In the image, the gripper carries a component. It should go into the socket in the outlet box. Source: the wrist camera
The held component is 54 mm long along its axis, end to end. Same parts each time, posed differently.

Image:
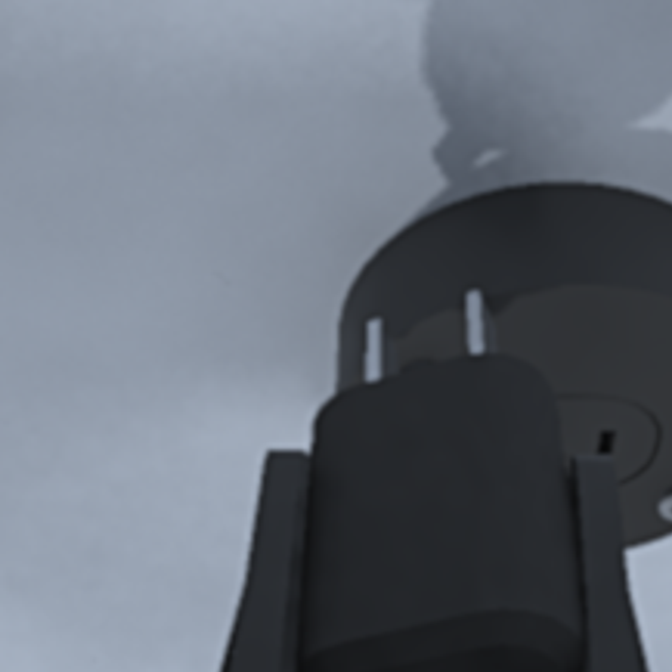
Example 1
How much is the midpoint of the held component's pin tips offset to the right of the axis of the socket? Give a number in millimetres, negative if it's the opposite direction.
-16.0
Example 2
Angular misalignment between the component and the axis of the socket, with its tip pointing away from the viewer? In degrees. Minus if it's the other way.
8
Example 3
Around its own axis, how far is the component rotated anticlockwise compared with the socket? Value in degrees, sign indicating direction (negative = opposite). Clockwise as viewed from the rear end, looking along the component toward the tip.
20
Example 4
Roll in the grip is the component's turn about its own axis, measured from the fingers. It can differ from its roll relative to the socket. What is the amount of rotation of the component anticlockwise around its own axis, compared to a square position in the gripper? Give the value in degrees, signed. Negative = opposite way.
20
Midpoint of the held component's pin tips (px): [431, 323]

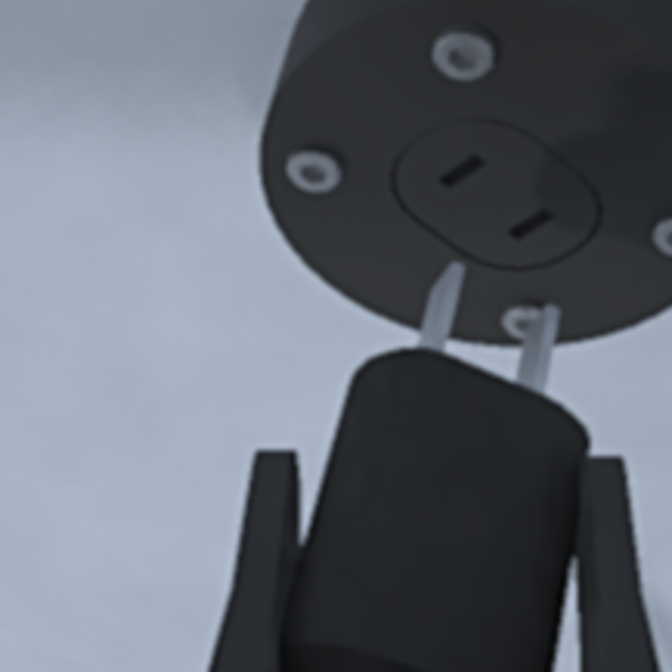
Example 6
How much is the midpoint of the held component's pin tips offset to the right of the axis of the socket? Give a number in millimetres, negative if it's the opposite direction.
1.2
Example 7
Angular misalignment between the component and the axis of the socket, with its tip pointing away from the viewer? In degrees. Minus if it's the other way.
-2
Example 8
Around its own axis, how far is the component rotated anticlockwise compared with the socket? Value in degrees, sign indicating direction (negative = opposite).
19
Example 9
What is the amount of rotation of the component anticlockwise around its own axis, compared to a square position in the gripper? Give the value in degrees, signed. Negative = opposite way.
-23
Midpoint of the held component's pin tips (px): [496, 297]

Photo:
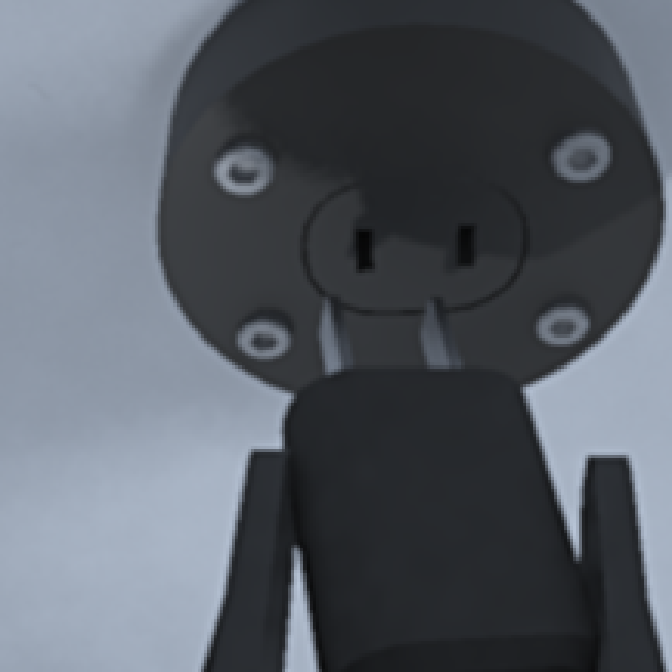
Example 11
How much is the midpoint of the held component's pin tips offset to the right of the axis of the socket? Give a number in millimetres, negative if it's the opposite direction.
-4.9
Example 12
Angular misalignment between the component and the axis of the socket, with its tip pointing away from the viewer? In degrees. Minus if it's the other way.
0
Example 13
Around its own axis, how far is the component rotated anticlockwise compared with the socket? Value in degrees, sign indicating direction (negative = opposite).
-11
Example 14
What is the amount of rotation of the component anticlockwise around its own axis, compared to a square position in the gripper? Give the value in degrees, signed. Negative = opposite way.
-11
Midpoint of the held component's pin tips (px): [380, 313]

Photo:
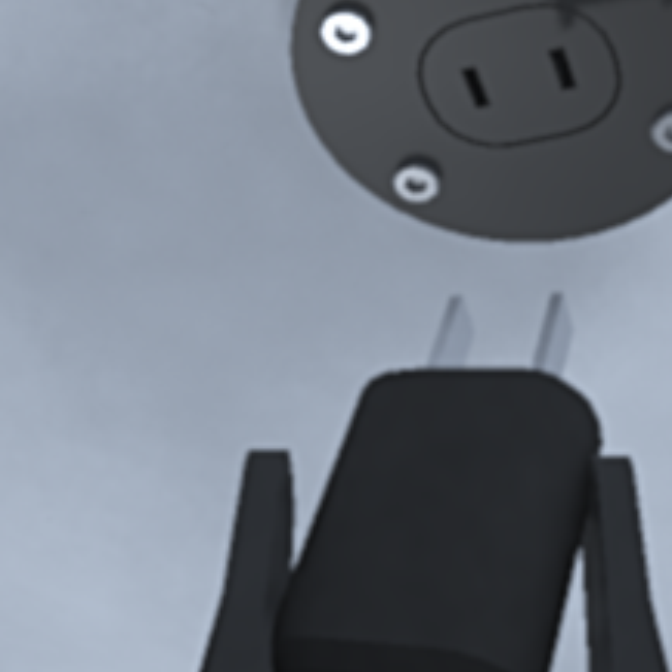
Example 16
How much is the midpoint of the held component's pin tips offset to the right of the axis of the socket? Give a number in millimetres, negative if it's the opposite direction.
2.2
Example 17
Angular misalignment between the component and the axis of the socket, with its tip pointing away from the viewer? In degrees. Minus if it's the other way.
-2
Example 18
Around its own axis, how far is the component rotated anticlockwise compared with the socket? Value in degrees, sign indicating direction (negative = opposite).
-3
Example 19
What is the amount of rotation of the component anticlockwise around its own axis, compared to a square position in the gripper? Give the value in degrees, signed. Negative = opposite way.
17
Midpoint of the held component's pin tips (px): [512, 310]

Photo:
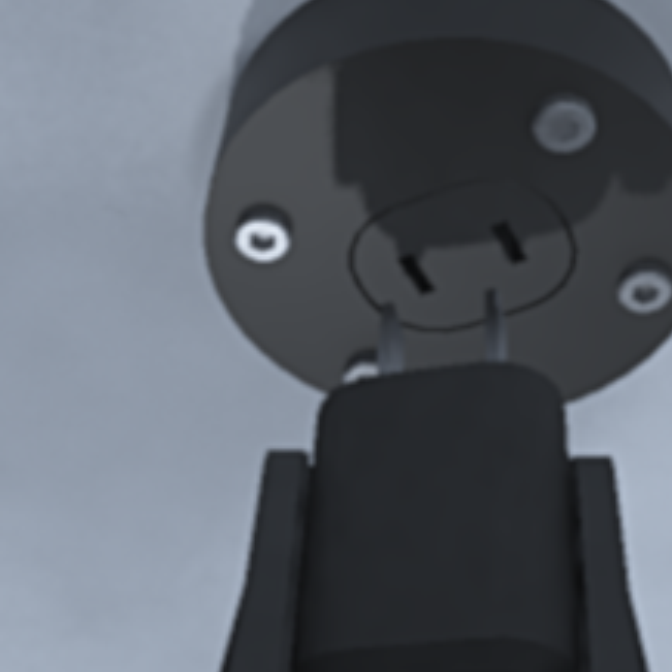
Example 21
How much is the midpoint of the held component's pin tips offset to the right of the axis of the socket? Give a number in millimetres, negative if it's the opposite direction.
-2.2
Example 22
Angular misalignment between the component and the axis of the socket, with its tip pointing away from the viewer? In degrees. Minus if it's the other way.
0
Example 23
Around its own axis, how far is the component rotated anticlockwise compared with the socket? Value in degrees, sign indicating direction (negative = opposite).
-14
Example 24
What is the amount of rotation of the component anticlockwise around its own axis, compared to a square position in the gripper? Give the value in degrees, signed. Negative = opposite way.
12
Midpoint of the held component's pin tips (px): [444, 311]

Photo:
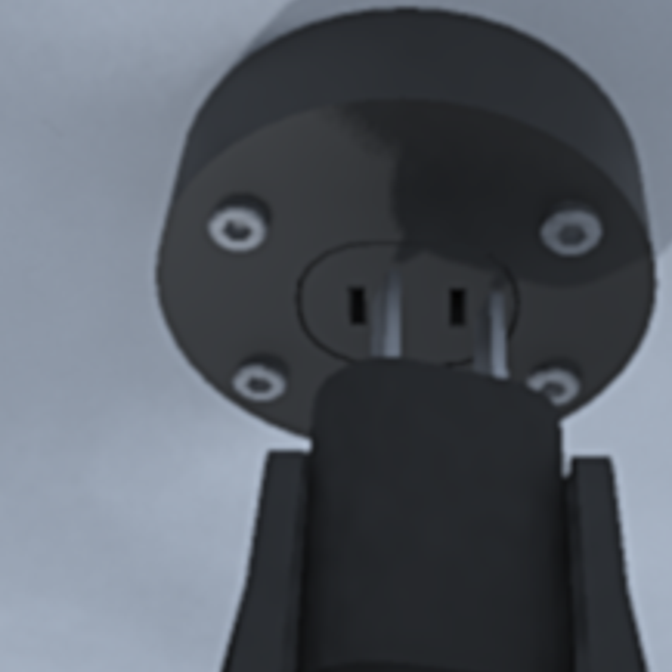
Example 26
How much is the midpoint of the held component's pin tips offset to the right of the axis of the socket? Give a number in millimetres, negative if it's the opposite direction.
3.7
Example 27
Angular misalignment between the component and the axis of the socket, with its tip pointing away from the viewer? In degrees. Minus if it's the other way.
-5
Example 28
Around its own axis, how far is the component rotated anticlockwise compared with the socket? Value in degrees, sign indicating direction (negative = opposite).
-18
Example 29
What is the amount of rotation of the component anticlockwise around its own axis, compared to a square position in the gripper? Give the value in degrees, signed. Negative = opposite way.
-18
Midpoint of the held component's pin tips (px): [437, 295]

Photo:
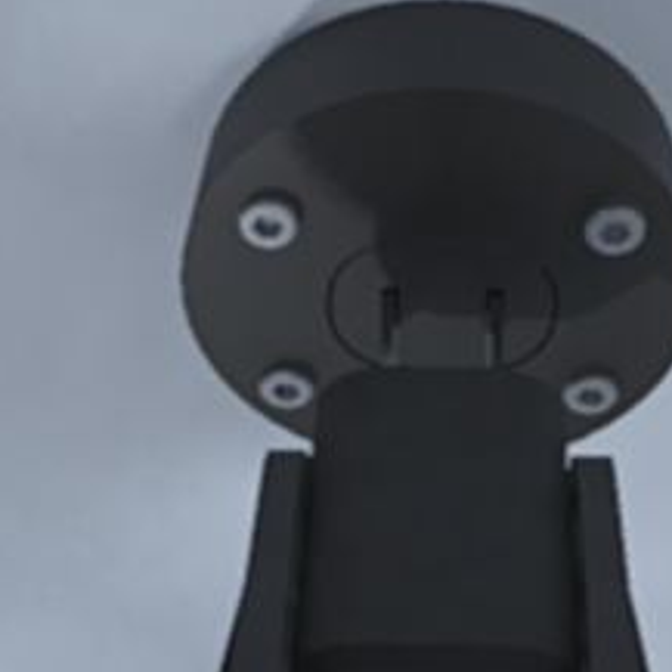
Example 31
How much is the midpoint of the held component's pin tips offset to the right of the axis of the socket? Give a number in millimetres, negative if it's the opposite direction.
0.0
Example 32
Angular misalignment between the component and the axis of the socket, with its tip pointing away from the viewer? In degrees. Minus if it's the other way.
0
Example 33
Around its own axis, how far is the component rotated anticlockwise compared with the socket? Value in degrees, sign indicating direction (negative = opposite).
0
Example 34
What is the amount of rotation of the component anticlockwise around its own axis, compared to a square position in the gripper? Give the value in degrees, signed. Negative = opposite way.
0
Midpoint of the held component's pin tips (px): [442, 310]

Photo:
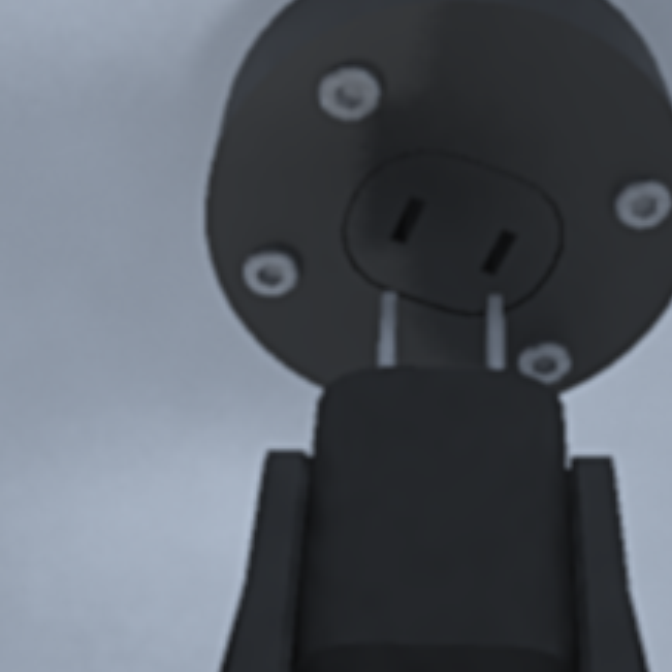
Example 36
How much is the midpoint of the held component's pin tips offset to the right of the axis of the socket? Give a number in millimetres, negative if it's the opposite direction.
-2.0
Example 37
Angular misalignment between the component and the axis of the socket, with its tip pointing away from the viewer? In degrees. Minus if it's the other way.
-7
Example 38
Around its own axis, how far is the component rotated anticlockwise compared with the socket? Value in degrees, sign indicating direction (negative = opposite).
23
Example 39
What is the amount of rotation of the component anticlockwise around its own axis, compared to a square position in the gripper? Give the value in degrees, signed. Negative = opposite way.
0
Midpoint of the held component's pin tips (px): [442, 310]
